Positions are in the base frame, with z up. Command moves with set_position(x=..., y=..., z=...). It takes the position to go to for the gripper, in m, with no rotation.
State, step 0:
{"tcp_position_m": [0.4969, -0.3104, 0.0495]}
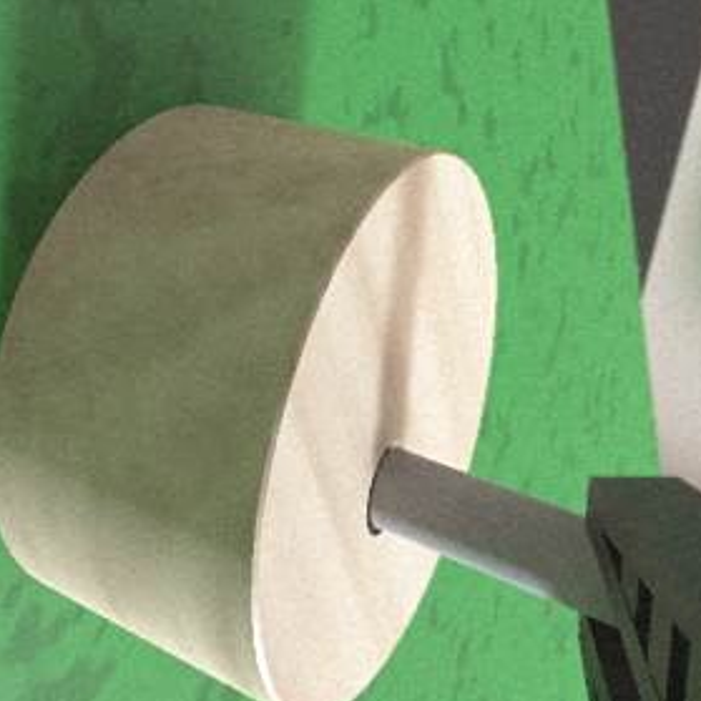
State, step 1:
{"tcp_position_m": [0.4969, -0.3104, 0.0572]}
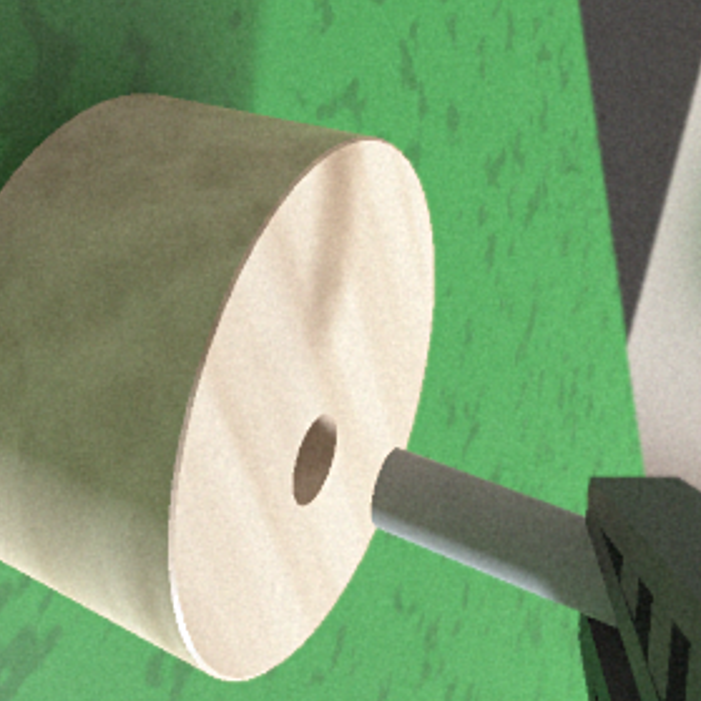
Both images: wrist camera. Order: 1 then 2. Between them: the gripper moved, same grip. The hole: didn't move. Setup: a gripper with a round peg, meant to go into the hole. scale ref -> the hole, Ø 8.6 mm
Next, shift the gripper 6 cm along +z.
set_position(x=0.4969, y=-0.3104, z=0.1172)
